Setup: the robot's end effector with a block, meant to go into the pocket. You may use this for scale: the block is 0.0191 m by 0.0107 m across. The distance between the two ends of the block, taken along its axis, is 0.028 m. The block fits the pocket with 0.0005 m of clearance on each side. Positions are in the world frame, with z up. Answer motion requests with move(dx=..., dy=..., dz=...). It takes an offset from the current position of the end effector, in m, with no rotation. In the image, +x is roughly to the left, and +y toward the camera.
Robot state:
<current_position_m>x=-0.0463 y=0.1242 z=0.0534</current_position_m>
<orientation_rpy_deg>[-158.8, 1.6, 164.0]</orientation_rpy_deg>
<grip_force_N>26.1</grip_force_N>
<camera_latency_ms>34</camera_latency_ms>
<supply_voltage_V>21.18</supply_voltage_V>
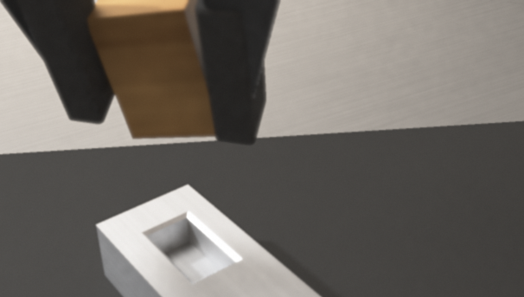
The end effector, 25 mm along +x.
move(dx=0.0250, dy=0.0000, dz=0.0000)
